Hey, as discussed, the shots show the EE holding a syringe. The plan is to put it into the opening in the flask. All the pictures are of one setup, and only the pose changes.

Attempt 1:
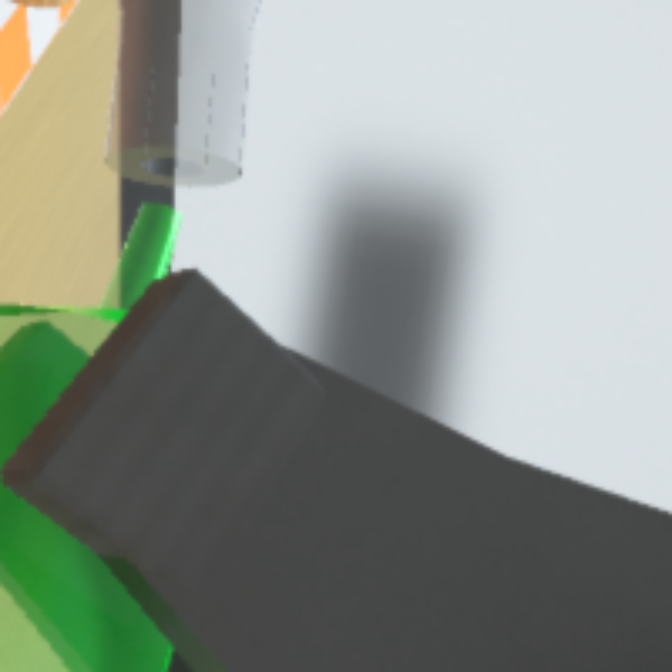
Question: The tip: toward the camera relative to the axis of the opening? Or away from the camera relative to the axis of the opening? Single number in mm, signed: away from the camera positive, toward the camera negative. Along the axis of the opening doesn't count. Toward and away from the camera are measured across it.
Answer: -0.9
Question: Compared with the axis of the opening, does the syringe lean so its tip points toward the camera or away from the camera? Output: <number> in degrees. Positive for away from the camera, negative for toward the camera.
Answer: +6
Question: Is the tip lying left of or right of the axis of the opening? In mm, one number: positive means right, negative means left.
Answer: -0.6
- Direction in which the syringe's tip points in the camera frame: [0.18, -0.87, 0.46]
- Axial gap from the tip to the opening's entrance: 4.0 mm

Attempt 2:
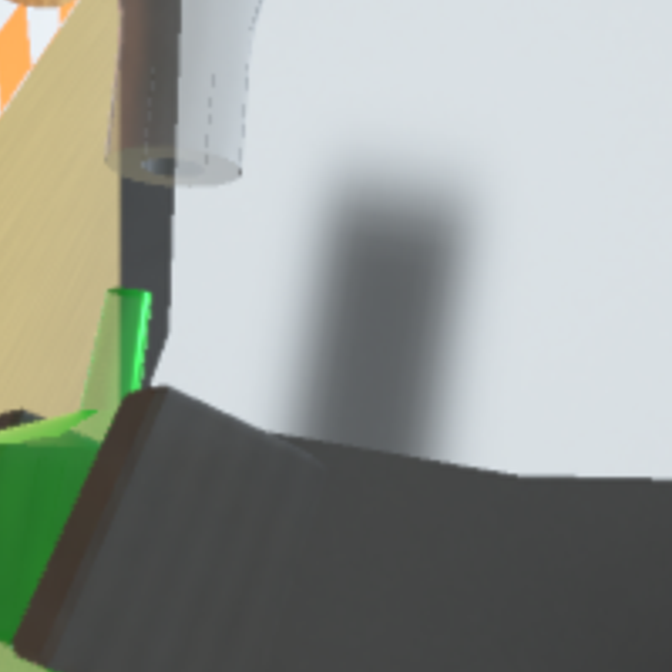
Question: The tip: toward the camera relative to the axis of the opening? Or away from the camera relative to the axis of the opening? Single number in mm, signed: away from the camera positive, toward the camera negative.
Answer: -2.3
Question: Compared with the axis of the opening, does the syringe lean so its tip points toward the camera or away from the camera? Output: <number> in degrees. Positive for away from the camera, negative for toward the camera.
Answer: +2
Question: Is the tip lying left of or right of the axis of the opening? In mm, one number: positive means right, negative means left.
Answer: -2.4
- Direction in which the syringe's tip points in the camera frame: [0.05, -0.93, 0.35]
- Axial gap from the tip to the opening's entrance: 10.8 mm

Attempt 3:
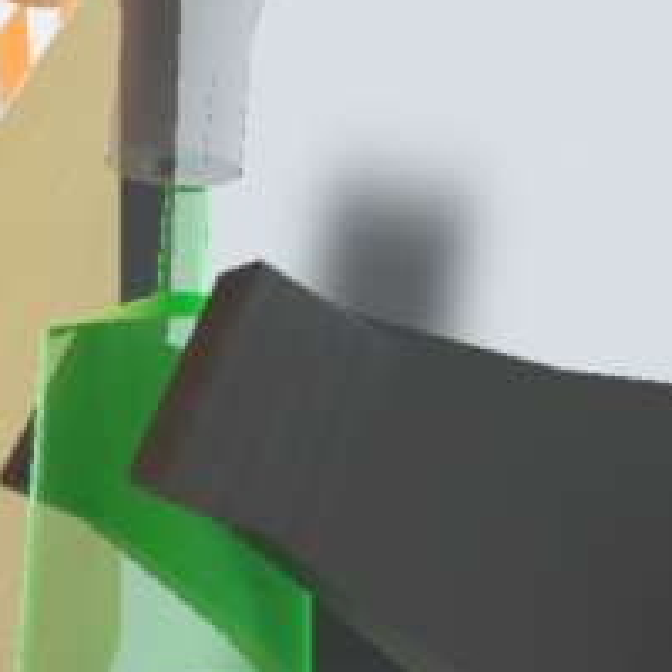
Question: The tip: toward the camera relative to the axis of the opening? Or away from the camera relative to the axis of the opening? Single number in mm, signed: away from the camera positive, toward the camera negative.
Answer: +0.5
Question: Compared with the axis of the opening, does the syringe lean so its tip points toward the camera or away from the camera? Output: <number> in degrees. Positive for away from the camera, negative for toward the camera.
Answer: -2
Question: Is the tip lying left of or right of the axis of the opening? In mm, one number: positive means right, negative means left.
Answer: +1.2
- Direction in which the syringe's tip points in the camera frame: [-0.04, -0.96, 0.27]
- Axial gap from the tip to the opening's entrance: 1.4 mm

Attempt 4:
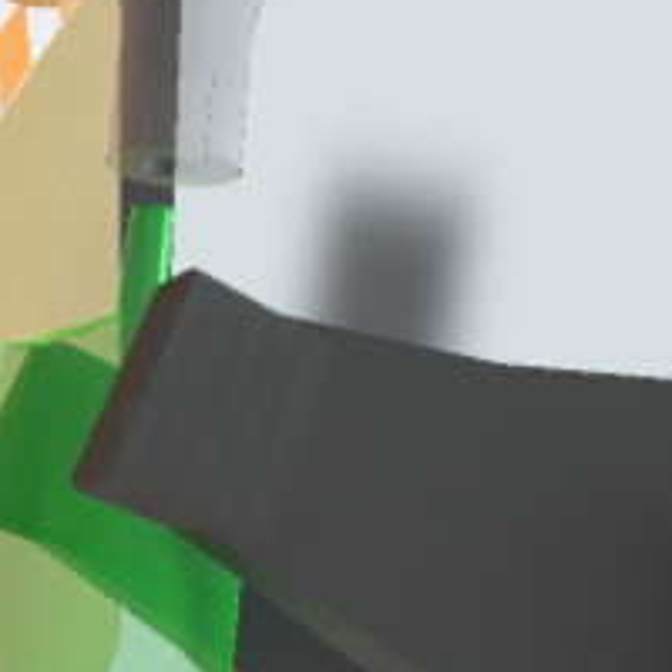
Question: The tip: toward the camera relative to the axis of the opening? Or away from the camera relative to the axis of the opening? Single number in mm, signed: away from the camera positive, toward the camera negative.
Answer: +2.9
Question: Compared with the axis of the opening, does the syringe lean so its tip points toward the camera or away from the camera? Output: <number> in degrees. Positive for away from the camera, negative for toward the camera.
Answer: -6
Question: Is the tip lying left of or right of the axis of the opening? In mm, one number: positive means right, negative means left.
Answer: -1.3
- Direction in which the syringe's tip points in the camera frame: [0.06, -0.97, 0.23]
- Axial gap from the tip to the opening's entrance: 2.7 mm

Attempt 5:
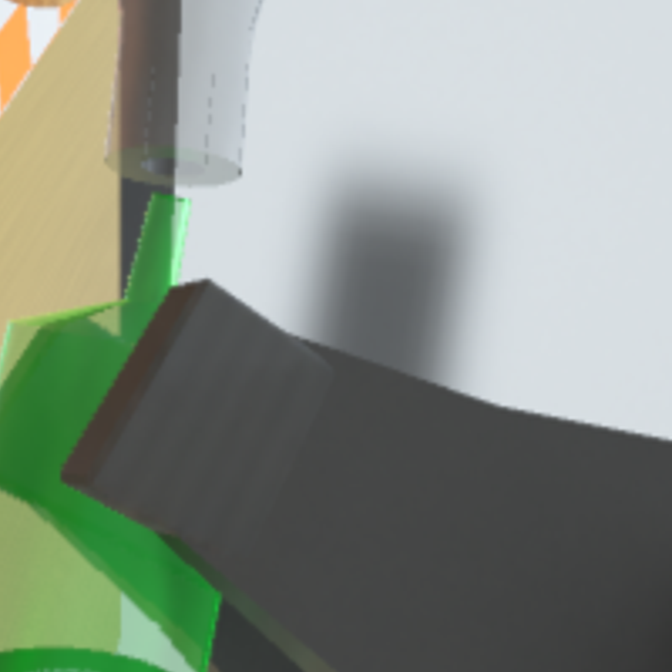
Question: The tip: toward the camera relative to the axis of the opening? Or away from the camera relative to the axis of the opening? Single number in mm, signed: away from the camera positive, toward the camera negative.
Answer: +3.0
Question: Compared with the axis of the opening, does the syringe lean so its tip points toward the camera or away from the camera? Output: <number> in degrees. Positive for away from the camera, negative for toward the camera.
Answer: -9
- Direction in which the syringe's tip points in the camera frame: [0.15, -0.97, 0.19]
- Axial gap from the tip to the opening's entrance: 1.7 mm

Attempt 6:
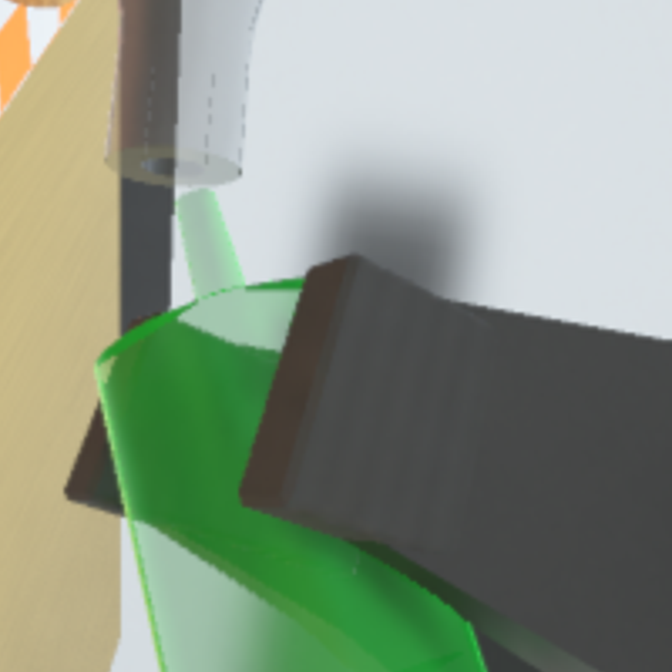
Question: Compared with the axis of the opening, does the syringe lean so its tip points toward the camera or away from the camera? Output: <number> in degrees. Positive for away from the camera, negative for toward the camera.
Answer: +11
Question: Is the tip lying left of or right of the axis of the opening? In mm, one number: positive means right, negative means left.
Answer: +1.8
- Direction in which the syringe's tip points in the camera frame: [-0.34, -0.86, 0.37]
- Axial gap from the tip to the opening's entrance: 2.5 mm

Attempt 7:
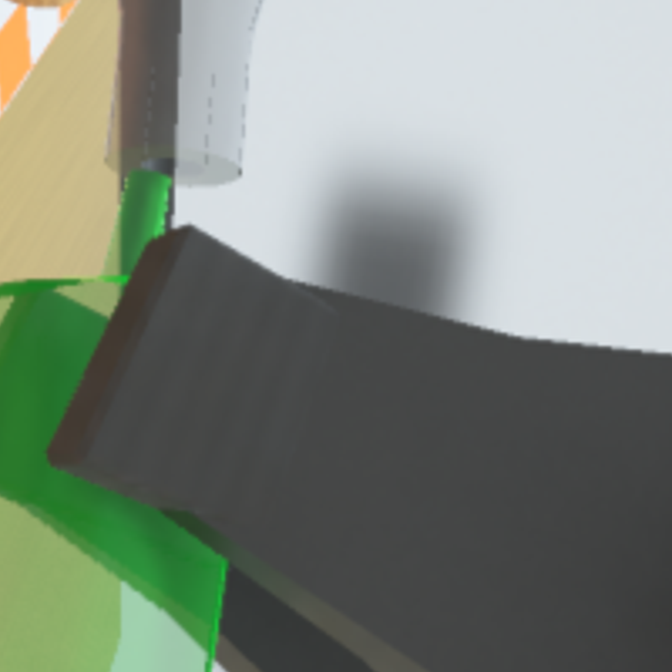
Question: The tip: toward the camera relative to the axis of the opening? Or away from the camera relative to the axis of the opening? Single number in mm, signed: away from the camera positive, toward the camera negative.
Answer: -0.7
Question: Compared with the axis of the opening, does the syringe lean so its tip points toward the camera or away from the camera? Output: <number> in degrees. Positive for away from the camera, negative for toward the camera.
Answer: +6
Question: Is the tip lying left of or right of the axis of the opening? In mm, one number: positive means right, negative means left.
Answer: -1.9
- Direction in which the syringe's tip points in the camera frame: [0.05, -0.90, 0.43]
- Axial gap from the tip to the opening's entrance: 1.2 mm

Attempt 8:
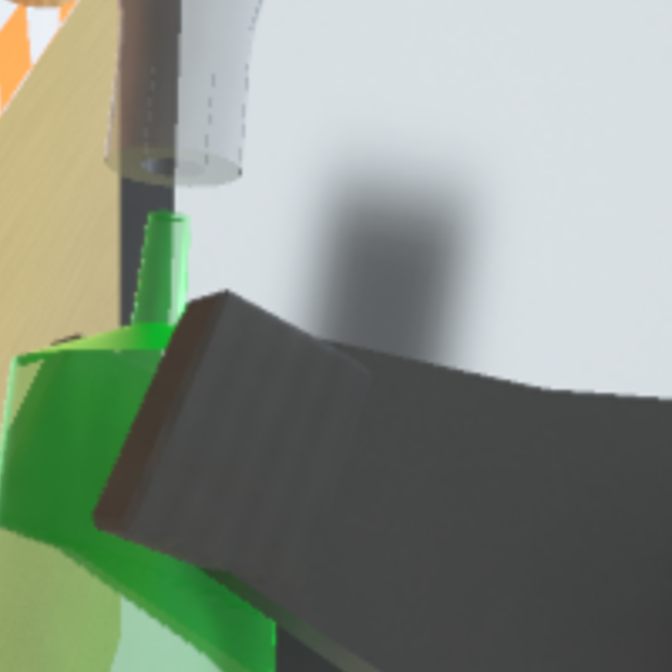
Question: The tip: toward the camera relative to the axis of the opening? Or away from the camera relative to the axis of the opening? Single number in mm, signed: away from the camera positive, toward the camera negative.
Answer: 0.0
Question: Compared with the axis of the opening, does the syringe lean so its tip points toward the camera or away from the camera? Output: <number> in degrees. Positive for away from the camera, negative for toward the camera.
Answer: 0
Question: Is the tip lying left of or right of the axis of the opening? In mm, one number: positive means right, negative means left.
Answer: 0.0
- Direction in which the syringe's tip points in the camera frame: [0.00, -0.95, 0.31]
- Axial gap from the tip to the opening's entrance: 4.0 mm
